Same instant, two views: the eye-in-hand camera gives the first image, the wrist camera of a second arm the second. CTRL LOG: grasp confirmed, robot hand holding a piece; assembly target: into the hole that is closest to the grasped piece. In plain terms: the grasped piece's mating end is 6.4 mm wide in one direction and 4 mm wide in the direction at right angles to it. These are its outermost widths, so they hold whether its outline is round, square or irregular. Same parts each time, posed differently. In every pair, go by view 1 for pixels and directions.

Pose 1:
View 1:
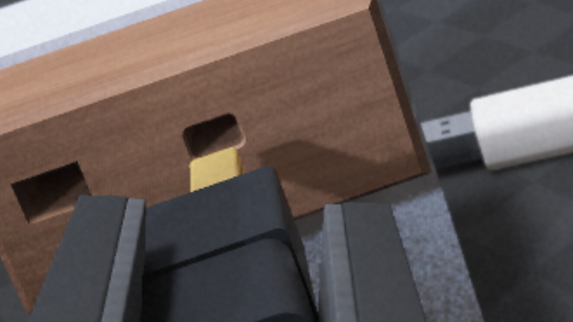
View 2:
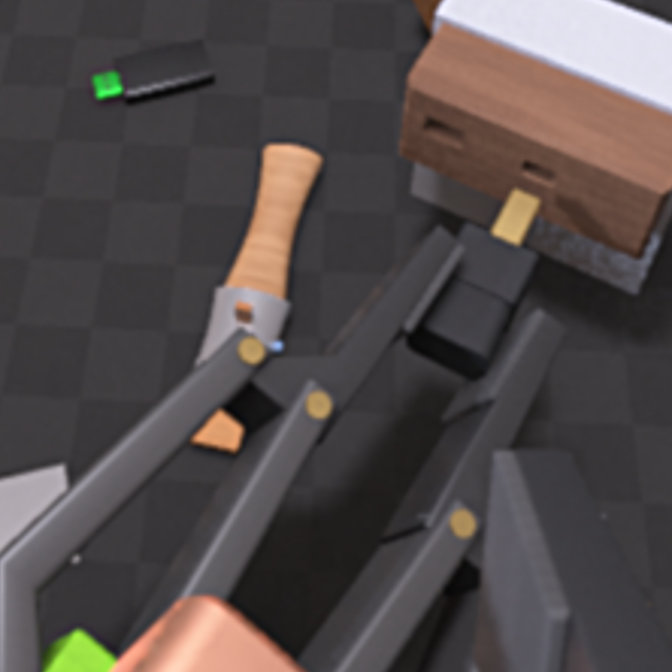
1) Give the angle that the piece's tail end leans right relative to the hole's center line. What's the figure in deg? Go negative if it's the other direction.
0
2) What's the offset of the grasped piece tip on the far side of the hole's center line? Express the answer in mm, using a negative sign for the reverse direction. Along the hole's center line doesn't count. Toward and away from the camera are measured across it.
0
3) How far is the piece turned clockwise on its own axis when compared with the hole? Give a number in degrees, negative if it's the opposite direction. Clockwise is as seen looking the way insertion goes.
0
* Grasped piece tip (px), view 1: [217, 166]
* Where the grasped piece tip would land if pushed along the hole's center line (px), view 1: [214, 138]

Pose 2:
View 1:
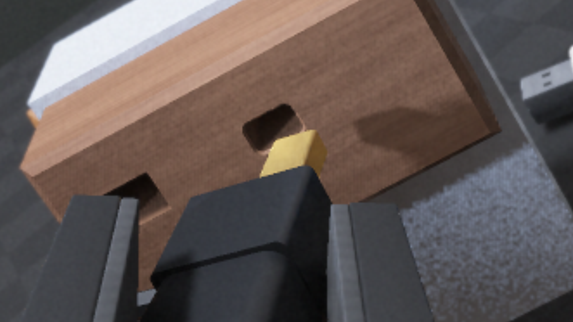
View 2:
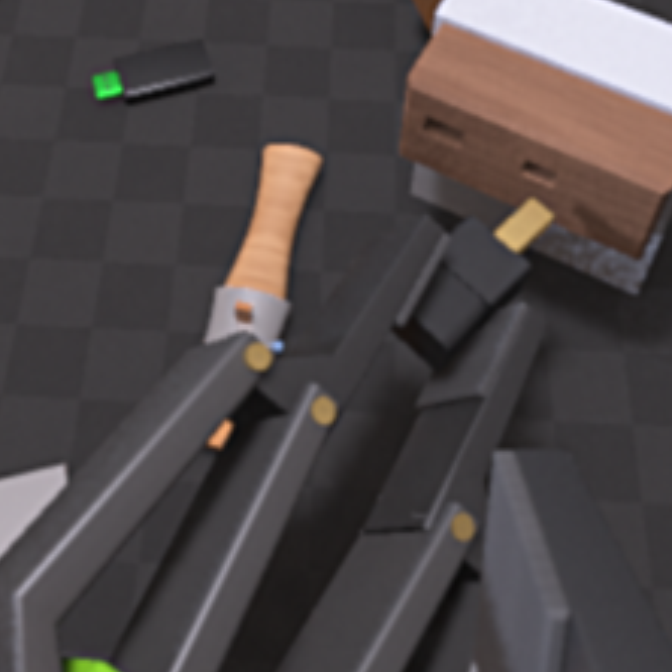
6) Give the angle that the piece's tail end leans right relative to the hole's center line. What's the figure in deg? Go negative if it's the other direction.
-15
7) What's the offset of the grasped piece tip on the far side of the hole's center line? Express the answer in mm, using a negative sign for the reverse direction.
-2
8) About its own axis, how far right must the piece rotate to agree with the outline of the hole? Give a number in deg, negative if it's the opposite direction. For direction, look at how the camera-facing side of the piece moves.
-4
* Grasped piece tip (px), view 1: [301, 146]
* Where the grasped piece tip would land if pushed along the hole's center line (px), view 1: [298, 113]
